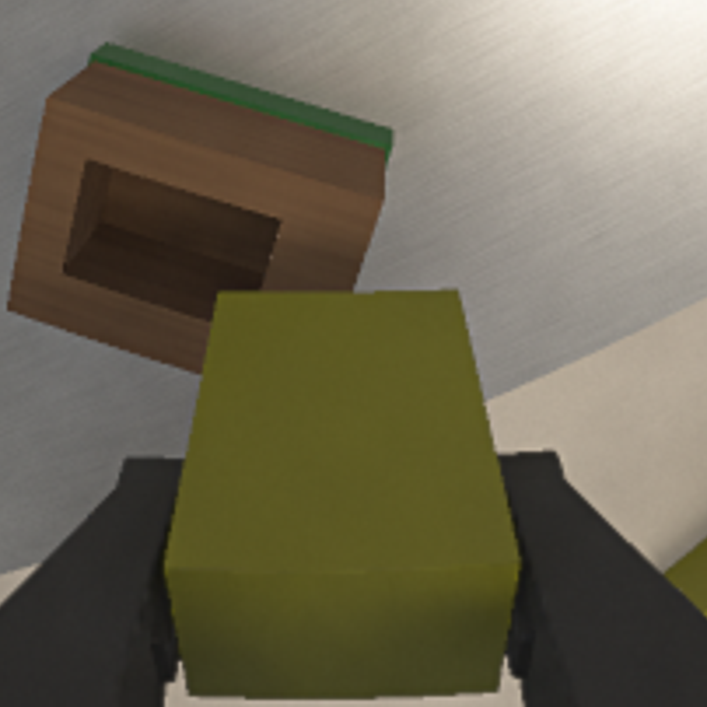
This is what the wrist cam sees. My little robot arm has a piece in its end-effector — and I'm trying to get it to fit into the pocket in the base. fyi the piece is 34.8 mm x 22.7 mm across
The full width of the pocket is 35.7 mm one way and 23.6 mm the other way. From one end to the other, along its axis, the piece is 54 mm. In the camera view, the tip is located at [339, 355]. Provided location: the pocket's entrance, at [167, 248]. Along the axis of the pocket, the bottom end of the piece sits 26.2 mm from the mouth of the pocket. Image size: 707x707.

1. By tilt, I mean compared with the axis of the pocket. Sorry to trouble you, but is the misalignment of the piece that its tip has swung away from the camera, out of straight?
No
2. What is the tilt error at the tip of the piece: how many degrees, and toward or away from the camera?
3° toward the camera
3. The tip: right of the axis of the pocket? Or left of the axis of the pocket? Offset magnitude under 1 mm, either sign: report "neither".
right
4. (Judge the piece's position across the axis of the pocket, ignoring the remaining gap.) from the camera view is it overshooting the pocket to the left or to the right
to the right
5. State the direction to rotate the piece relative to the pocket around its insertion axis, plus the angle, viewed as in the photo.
clockwise, 17°
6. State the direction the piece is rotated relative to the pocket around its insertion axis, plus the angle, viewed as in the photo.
counterclockwise, 17°
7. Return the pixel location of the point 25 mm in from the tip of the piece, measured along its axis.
[340, 464]
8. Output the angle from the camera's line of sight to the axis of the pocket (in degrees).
27
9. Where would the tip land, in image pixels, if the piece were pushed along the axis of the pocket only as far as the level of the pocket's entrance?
[347, 281]
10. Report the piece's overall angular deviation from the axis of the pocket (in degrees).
6
